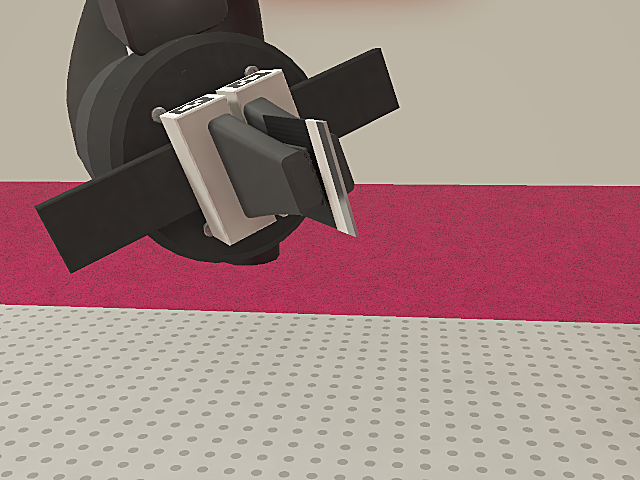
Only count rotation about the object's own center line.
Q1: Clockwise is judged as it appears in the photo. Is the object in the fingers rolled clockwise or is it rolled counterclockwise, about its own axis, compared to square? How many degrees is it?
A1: 4 degrees clockwise

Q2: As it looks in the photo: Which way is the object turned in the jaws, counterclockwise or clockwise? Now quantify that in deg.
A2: 4 degrees clockwise

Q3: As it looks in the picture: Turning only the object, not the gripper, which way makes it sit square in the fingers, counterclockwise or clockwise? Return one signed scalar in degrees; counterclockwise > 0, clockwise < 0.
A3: 4

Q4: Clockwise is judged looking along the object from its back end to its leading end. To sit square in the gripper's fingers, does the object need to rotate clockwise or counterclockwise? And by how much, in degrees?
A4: 4 degrees clockwise
